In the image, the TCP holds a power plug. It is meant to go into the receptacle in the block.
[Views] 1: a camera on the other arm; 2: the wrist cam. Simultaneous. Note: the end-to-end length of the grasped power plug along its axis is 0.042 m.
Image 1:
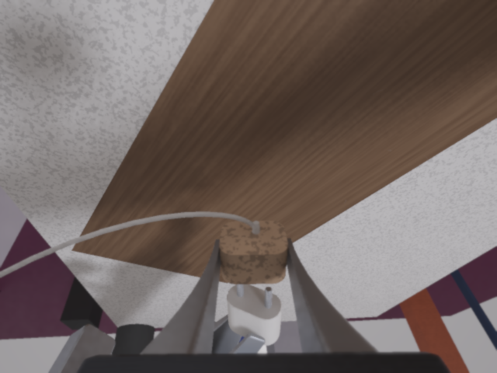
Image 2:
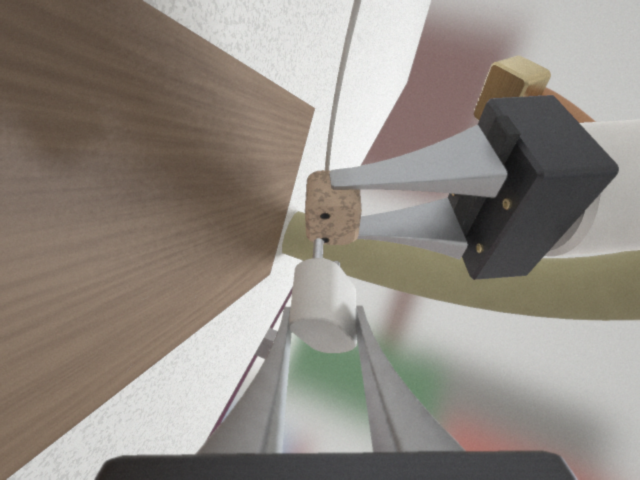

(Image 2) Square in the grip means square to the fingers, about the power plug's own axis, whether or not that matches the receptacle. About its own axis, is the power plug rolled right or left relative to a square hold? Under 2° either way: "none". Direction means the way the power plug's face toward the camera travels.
Left

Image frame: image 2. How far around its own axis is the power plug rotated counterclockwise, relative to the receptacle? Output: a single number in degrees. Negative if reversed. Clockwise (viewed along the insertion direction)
26

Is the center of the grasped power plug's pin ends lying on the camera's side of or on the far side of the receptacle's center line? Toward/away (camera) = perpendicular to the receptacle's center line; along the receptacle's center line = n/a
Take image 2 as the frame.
Camera's side

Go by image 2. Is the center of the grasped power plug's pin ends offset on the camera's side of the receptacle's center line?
Yes

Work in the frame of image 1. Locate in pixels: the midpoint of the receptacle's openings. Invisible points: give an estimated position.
(256, 262)

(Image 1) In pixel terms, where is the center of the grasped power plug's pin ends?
(253, 283)

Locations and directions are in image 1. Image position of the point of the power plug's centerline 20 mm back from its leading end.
(253, 304)

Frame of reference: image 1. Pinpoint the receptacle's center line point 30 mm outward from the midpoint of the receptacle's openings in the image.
(256, 297)

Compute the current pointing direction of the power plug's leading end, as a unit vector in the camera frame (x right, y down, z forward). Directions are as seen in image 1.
[-0.02, -0.86, -0.51]

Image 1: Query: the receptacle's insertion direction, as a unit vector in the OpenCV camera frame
[-0.02, -0.87, -0.49]

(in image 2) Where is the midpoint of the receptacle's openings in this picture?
(324, 228)

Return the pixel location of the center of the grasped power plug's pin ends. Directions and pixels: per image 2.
(327, 252)

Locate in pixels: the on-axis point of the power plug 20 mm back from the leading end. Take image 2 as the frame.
(325, 288)

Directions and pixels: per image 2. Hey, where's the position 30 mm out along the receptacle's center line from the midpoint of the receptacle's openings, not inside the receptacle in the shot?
(324, 279)

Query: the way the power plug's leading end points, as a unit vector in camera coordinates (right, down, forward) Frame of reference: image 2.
[0.05, -0.79, 0.61]

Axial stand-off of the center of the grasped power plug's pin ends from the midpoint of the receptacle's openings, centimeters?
1.56 cm

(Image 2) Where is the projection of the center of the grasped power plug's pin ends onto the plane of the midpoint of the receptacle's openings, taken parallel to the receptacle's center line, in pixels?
(327, 226)

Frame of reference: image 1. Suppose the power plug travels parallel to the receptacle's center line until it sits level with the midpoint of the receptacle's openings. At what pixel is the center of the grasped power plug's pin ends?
(253, 264)

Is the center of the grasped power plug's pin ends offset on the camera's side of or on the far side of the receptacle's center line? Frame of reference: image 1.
Camera's side

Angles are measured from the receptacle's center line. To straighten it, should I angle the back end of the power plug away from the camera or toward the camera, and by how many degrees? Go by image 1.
Toward the camera, 2 degrees

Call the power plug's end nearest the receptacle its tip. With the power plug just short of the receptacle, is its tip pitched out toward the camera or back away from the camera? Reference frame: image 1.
Out toward the camera
